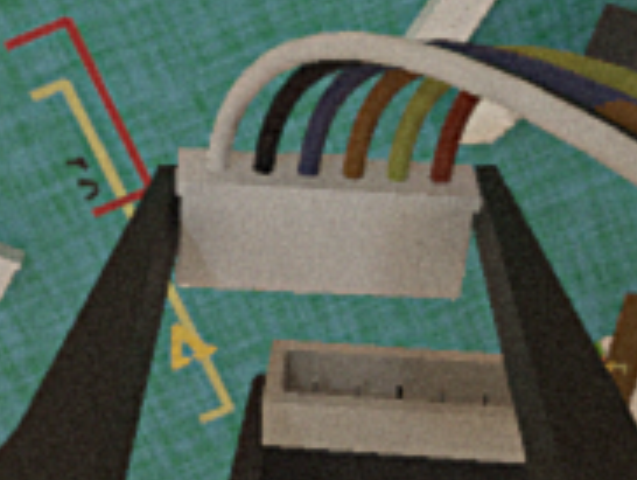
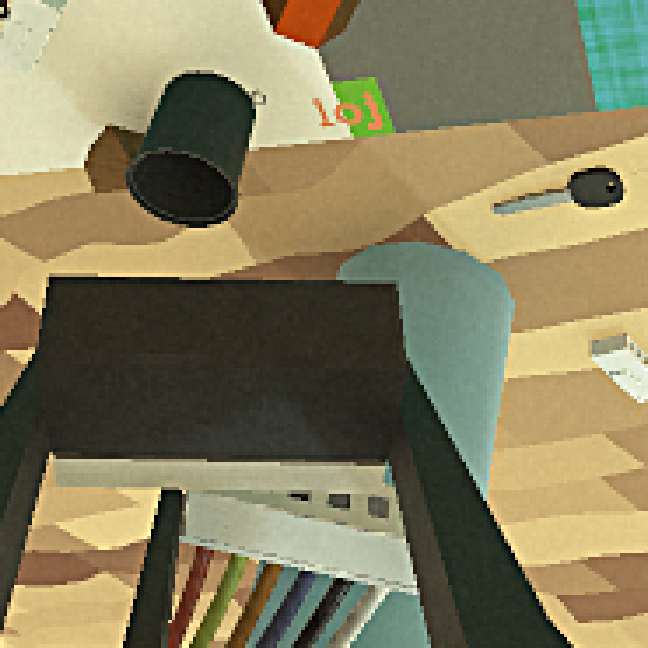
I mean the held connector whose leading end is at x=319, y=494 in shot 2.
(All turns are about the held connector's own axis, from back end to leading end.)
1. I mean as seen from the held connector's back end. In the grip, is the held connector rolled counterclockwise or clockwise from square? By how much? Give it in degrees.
6 degrees counterclockwise
